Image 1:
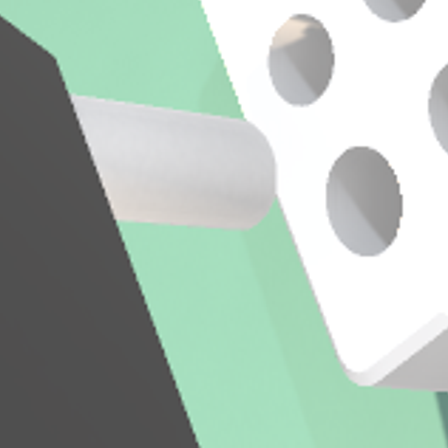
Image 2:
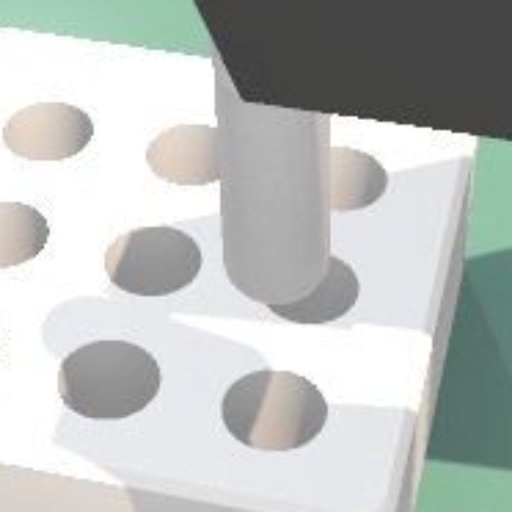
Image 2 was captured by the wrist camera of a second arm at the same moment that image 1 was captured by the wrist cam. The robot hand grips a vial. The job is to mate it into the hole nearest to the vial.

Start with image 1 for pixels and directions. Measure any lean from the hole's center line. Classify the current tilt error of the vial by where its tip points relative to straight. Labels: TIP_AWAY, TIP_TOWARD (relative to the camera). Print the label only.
TIP_TOWARD

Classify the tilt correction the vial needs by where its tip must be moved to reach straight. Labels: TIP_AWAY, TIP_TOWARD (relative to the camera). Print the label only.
TIP_AWAY

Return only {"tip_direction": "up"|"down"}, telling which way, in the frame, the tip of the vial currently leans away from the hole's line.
{"tip_direction": "up"}
